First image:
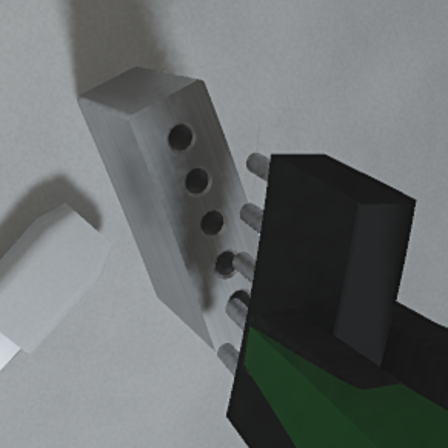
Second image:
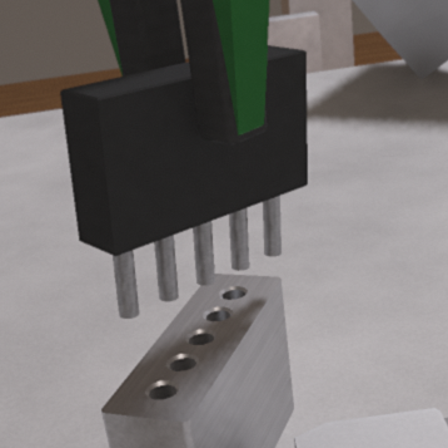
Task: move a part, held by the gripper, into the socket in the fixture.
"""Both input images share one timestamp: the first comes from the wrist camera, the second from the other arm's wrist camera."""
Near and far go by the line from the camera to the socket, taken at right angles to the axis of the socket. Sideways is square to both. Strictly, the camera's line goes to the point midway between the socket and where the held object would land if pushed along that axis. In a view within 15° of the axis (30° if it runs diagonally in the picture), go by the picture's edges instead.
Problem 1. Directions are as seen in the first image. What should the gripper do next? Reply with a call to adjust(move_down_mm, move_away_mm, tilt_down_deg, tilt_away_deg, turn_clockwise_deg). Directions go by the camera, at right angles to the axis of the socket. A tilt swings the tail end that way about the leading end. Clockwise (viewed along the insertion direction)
adjust(-2.7, -3.3, -4, -1, -27)
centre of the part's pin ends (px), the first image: (241, 260)
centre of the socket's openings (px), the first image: (213, 223)
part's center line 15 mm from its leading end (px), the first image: (284, 298)
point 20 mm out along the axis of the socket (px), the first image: (271, 258)
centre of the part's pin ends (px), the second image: (205, 281)
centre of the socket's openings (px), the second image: (200, 337)
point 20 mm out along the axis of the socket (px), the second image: (184, 226)
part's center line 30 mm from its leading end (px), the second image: (194, 102)
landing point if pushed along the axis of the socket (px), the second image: (212, 324)
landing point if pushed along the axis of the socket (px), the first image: (219, 246)

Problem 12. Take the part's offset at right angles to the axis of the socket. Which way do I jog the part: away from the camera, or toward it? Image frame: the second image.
toward
